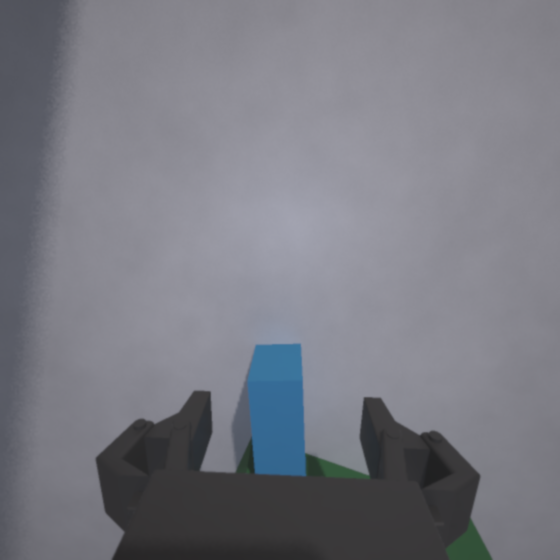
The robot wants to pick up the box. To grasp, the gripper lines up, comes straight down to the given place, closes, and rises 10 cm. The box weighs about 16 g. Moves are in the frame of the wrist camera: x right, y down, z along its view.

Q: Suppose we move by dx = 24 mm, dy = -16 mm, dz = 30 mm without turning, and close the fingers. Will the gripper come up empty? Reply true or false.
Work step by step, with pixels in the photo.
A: Open fingertips: [266, 359] and [391, 364]
Their height above the table: 19 mm
Way in: a finger hits the box at [262, 398].
Answer: true

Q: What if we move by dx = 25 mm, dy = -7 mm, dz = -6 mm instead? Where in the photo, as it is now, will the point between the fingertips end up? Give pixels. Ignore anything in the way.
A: [343, 404]

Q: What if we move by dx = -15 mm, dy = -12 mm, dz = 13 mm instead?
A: [255, 378]

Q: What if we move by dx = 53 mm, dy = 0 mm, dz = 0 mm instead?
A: [404, 415]

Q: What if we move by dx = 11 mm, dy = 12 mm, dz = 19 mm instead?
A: [307, 423]

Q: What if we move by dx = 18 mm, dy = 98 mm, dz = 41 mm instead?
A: [316, 555]

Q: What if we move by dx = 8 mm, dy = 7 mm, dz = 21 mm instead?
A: [301, 412]

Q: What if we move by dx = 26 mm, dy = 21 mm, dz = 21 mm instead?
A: [336, 439]

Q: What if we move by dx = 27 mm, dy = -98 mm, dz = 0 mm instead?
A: [346, 196]
